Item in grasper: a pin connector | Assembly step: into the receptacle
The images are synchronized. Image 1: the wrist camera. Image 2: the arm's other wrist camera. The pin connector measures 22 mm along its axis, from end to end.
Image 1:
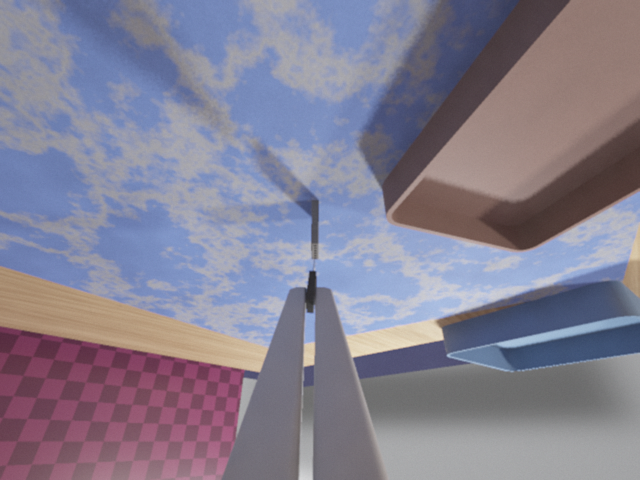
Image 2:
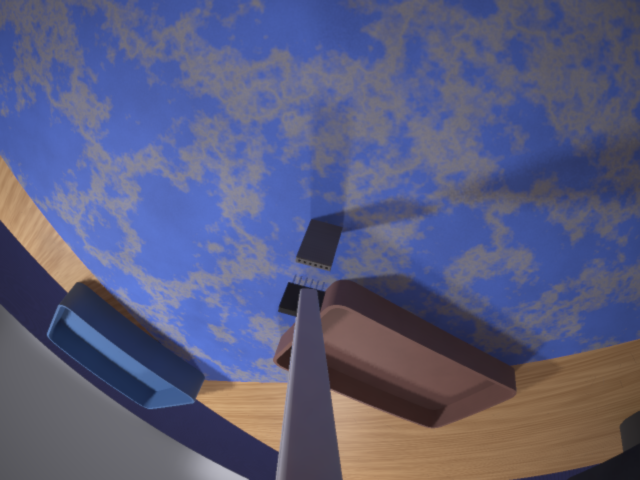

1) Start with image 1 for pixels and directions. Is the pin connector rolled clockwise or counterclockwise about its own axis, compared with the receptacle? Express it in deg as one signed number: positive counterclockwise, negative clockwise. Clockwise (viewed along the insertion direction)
0
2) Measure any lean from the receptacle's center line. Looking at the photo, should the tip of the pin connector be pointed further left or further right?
It should be pointed further left.
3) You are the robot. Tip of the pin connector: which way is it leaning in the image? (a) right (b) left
a
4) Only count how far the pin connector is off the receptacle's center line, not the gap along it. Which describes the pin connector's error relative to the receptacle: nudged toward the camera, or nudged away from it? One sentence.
It's nudged toward the camera.
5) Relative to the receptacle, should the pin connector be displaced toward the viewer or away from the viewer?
Away from the viewer
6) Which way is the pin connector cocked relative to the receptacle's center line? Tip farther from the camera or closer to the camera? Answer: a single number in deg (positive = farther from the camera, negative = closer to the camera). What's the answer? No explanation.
1
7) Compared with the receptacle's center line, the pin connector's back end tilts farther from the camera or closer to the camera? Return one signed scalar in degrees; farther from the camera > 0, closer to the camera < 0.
-1
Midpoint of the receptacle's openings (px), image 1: (315, 252)
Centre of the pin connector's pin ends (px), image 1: (314, 266)
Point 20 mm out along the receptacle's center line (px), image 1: (314, 287)
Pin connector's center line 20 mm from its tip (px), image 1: (310, 303)
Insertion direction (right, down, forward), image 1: [0.00, -0.84, 0.55]
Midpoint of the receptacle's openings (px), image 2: (313, 264)
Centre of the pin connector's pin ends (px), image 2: (309, 278)
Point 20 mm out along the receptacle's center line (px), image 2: (301, 297)
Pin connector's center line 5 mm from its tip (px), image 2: (307, 286)
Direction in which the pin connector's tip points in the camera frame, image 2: [0.20, -0.57, 0.79]
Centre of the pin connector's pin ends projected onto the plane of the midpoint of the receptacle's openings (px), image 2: (314, 264)
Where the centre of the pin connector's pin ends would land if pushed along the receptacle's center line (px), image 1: (314, 251)
